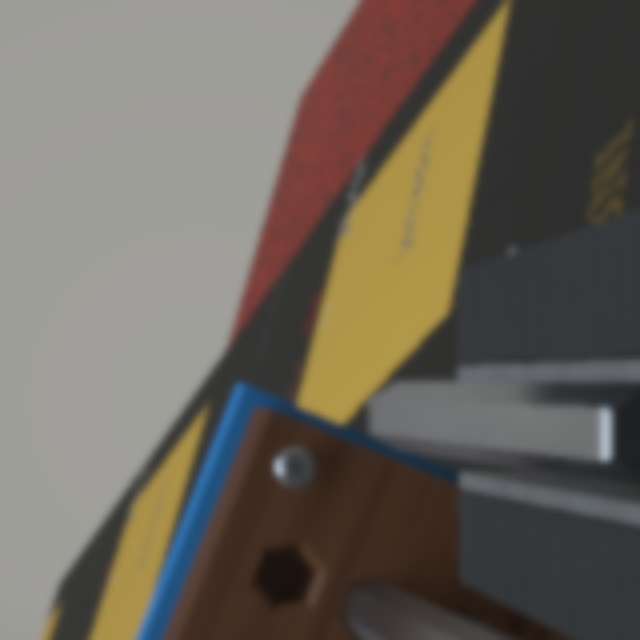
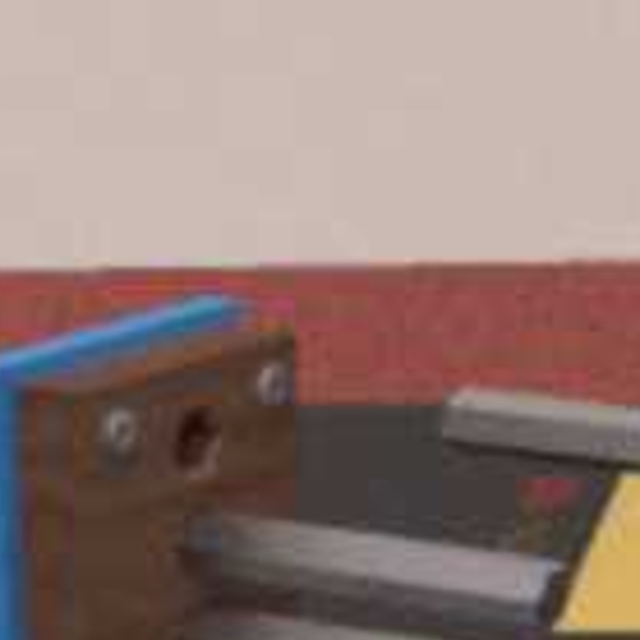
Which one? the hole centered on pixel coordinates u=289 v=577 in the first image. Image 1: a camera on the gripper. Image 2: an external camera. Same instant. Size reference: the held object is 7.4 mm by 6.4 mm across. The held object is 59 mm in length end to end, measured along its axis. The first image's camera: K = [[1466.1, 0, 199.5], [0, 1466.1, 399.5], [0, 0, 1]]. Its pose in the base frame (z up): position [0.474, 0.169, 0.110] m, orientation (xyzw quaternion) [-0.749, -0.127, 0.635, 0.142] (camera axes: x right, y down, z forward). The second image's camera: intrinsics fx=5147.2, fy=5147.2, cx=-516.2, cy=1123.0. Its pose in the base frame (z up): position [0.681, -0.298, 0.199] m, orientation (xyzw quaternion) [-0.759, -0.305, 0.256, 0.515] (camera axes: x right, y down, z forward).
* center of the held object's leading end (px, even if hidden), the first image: (396, 415)
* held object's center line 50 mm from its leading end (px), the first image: (591, 429)
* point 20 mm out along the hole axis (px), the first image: (329, 601)
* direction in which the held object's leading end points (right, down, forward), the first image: [-0.16, -0.01, 0.99]
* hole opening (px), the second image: (198, 444)
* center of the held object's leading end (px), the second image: (457, 418)
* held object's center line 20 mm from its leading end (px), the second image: (600, 436)
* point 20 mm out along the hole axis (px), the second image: (335, 462)
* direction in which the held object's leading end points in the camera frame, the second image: [-0.68, -0.20, 0.70]
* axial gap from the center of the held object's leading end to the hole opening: 21.0 mm
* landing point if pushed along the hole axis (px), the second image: (313, 400)
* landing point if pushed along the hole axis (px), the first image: (346, 411)
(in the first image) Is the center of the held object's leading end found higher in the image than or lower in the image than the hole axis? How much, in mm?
higher, 20.3 mm
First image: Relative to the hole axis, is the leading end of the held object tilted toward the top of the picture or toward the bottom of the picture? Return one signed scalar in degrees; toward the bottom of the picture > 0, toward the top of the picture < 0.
0.0
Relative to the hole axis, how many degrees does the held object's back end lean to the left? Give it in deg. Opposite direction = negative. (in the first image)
0.0
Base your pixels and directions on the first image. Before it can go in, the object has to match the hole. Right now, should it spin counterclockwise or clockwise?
clockwise
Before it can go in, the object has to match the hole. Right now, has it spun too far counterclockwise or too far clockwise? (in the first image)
counterclockwise
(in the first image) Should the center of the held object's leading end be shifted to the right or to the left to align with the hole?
left
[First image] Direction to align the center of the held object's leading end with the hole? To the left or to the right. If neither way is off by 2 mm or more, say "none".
left
